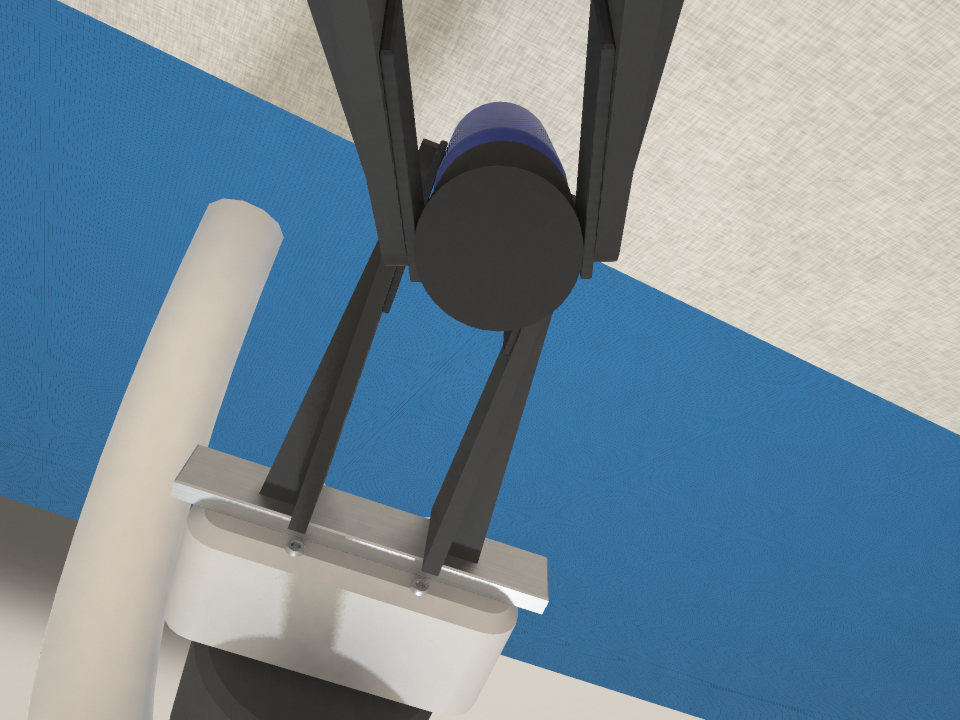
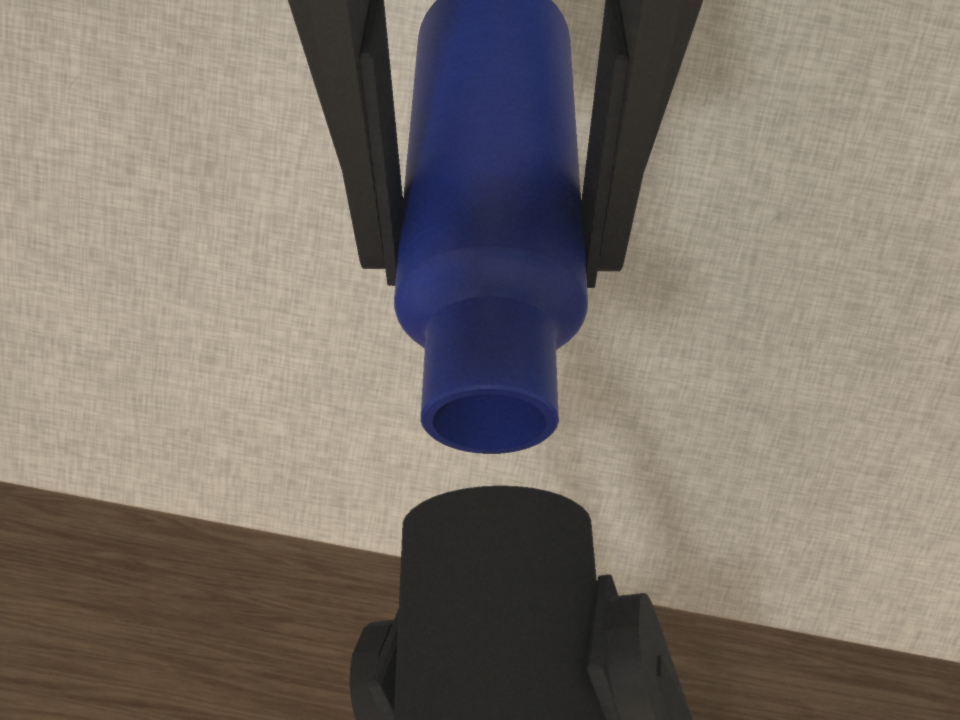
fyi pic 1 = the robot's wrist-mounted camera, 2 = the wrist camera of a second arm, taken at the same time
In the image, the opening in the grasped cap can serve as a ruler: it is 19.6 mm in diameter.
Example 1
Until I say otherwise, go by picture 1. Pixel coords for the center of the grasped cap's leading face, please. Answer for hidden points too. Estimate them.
(502, 212)

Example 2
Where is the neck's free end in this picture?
(501, 215)

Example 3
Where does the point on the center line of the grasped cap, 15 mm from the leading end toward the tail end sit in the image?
(500, 232)

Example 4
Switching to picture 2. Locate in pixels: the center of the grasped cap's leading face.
(496, 525)

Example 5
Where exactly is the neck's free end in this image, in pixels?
(489, 423)

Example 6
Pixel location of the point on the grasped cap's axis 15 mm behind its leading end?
(499, 645)

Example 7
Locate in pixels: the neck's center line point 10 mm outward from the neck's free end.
(488, 493)

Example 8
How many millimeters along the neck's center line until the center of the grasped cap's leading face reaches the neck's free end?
13 mm

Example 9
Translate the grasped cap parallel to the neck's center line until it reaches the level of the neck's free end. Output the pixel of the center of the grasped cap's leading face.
(497, 434)

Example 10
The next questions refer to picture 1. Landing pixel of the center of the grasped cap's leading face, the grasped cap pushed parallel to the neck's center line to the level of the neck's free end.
(502, 197)

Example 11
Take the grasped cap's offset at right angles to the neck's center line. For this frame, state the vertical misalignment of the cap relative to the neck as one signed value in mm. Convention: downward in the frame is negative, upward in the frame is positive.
+3 mm

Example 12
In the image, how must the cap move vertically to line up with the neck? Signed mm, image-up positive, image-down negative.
-3 mm

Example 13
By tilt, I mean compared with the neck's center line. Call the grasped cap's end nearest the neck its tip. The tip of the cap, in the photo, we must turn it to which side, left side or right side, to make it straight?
left
